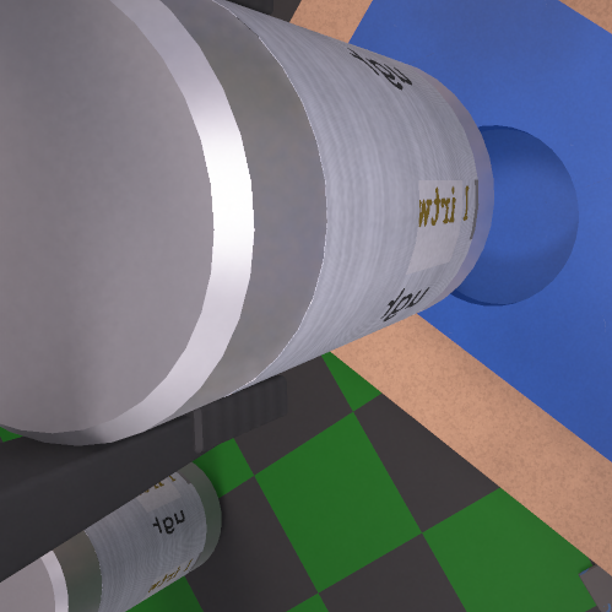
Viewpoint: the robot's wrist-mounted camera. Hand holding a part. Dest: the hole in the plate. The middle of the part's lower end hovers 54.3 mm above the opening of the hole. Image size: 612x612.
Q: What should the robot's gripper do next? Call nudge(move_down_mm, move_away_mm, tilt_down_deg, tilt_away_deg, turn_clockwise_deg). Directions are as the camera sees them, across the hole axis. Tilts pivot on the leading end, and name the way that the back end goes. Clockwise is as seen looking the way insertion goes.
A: nudge(2.4, -0.4, -5, 1, 0)
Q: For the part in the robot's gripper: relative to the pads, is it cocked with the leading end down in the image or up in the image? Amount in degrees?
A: 3 degrees up
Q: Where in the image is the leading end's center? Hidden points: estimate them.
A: (377, 191)
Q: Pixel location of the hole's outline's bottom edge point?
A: (481, 305)
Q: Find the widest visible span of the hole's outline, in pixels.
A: 181
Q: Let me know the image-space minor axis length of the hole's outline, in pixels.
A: 169
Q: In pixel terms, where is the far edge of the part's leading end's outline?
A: (275, 179)
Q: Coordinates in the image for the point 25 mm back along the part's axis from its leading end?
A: (281, 194)
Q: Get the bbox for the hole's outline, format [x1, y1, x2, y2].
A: [408, 125, 578, 306]
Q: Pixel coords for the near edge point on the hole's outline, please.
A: (578, 226)
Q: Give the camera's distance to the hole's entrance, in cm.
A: 16.9 cm
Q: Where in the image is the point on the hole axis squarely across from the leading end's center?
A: (378, 205)
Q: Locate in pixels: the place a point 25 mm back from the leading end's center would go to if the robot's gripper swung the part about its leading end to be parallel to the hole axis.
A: (280, 177)
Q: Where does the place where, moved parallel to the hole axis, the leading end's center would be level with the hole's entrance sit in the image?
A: (490, 206)
